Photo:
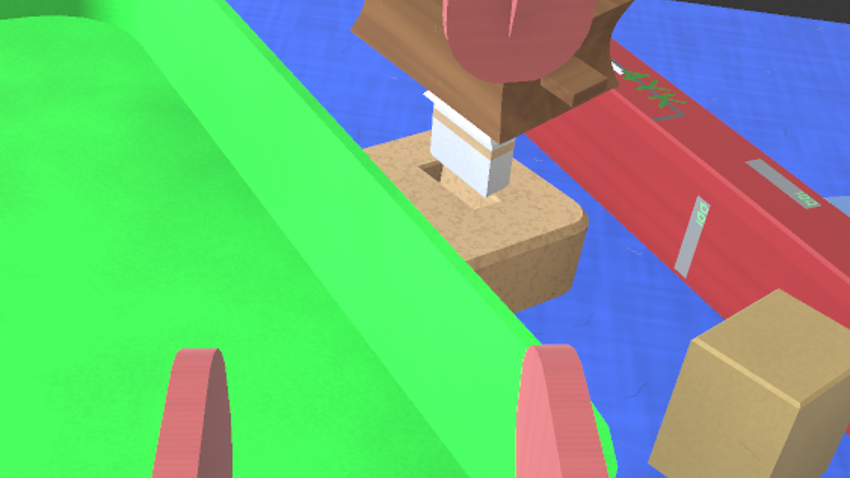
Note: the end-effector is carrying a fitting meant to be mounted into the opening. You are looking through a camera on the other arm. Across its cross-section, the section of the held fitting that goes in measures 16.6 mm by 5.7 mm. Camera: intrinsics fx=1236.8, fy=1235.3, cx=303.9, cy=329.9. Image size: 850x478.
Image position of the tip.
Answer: [468, 170]
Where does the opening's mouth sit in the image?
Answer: [458, 183]
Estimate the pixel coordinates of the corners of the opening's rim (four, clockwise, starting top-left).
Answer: [421, 166], [444, 160], [497, 200], [474, 207]
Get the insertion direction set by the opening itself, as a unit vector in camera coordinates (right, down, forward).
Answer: [-0.08, 0.78, 0.62]
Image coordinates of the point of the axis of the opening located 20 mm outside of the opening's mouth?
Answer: [475, 93]
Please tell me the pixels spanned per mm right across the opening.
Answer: 5.0
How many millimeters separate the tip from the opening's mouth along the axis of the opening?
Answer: 6 mm
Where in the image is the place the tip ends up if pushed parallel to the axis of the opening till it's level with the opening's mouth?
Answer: [463, 197]
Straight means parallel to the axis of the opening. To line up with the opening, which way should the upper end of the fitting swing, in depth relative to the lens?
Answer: Away from the lens
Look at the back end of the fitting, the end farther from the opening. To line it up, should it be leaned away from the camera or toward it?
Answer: Away
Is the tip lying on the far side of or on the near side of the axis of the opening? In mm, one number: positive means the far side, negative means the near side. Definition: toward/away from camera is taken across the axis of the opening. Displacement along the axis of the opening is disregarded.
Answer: -5
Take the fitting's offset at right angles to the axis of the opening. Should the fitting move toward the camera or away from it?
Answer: away
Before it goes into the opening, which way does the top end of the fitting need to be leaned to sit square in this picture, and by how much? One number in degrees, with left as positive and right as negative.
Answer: -3.6°
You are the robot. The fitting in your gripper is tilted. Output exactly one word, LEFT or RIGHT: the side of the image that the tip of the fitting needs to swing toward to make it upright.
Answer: LEFT
